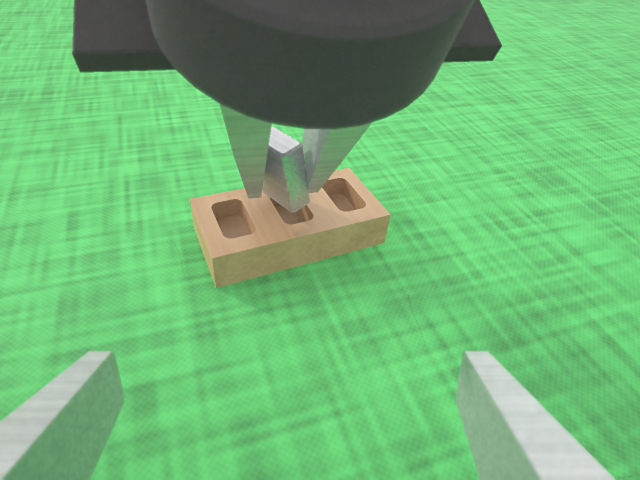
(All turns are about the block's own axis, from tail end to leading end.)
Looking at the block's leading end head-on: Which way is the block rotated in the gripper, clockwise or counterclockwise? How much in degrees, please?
Clockwise, 30°
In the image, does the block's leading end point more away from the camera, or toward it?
Away
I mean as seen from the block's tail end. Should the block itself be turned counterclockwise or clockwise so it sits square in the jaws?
Clockwise
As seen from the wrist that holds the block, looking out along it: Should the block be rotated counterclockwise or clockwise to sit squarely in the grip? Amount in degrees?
Clockwise, 30°
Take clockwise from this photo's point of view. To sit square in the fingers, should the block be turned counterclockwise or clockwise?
Clockwise
